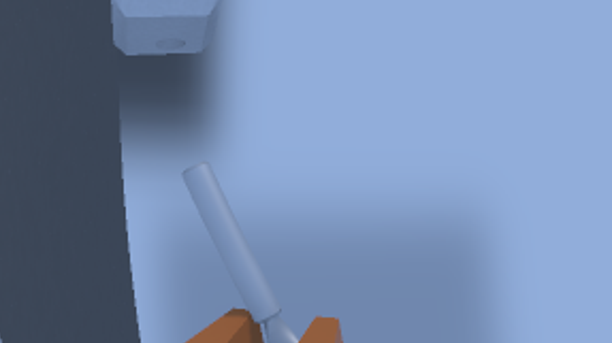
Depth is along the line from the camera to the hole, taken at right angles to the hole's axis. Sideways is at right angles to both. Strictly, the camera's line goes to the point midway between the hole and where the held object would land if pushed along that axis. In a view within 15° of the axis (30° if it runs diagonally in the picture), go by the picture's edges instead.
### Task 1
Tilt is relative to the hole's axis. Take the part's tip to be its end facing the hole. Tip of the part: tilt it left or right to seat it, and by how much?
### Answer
Right by 19.2°
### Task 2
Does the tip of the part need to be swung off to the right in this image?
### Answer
Yes.
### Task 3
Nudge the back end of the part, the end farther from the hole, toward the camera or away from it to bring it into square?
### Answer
Toward the camera
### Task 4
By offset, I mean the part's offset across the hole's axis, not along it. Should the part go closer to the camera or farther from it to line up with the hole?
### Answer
Farther
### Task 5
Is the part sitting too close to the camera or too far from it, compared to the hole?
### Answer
Too close
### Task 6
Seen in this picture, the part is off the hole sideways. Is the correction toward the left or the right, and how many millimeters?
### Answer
Toward the left, 2.4 mm
